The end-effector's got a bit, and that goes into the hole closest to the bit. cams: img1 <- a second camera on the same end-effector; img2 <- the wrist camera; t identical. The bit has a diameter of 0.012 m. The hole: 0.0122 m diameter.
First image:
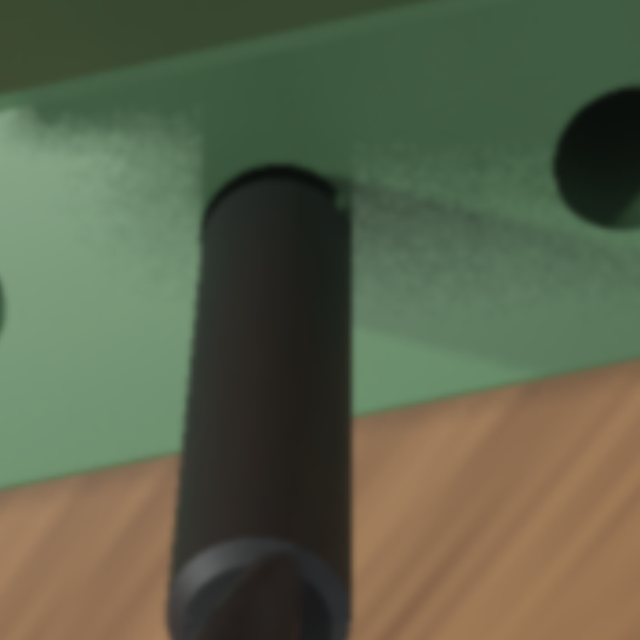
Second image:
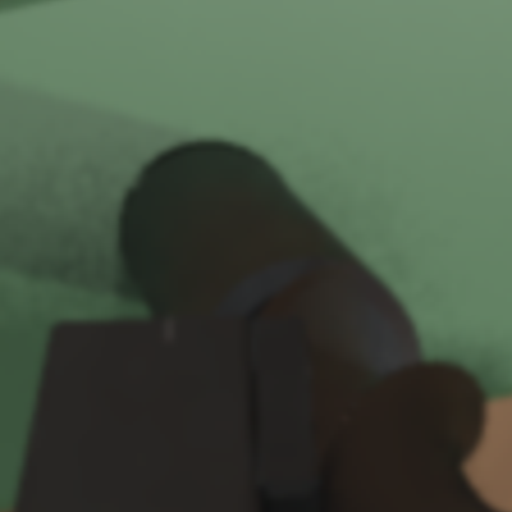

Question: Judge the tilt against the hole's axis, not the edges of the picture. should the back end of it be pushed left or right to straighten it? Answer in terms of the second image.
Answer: left

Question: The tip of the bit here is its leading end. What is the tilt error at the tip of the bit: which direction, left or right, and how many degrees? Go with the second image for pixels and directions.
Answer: Left, 6°

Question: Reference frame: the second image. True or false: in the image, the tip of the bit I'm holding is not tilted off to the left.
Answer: False
